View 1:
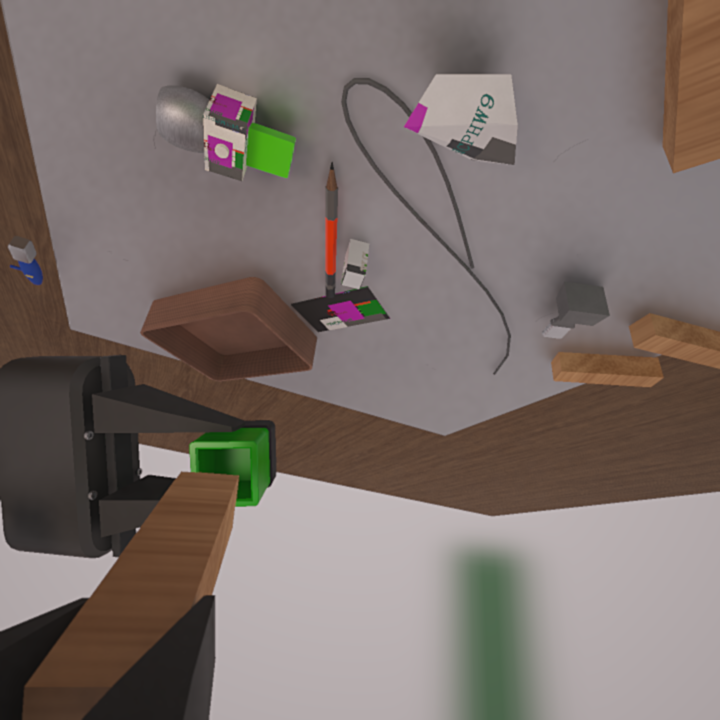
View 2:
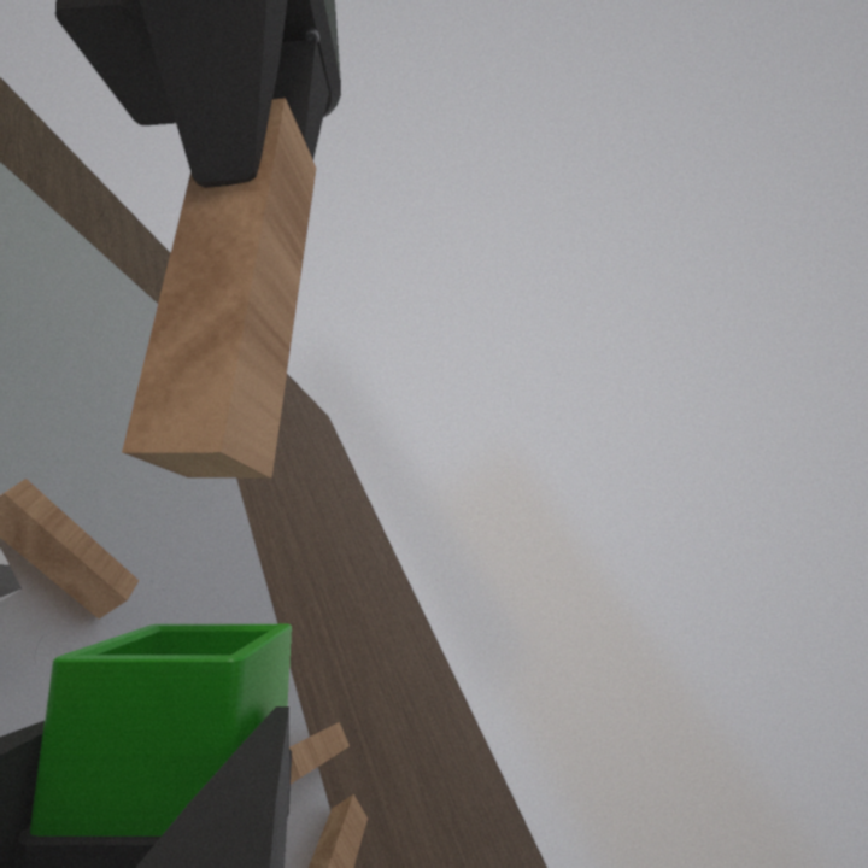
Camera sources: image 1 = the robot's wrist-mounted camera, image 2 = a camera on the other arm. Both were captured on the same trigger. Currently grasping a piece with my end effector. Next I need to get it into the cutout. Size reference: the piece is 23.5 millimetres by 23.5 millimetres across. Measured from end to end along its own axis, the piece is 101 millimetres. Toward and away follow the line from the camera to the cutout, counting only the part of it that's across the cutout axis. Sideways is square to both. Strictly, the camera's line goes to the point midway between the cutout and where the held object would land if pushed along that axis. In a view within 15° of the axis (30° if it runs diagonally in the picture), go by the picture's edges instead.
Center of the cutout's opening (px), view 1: (224, 474)
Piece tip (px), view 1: (207, 499)
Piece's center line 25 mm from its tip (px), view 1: (192, 530)
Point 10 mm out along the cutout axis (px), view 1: (217, 482)
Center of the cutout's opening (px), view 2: (190, 638)
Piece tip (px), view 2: (202, 466)
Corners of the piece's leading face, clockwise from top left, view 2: (121, 452), (221, 452), (271, 478), (187, 477)
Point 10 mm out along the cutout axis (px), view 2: (194, 589)
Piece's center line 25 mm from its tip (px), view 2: (220, 370)
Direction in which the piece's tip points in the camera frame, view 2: [-0.04, 0.95, -0.31]
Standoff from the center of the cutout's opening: 37.4 mm
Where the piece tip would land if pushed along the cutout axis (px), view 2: (188, 634)
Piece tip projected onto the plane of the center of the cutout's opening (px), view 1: (233, 469)
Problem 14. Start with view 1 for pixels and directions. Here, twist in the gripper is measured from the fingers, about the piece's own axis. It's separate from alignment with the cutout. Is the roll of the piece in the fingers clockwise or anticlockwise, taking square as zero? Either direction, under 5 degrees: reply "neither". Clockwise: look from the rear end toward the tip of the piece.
Clockwise
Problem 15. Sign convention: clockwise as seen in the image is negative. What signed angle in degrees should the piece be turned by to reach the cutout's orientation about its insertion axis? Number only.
9
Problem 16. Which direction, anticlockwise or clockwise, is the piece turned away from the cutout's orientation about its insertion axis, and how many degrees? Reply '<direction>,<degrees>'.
clockwise,9
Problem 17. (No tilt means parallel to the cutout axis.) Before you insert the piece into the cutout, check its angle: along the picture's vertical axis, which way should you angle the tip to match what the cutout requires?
Down
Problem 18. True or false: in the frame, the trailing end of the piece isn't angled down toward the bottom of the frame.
False
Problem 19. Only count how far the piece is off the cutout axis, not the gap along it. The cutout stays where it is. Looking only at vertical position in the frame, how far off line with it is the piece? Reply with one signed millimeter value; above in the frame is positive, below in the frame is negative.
+2.7 mm
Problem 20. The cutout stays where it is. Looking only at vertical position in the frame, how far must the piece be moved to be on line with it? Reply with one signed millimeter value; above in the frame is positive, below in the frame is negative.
-2.7 mm
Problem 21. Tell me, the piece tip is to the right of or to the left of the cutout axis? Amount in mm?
4.7 mm right
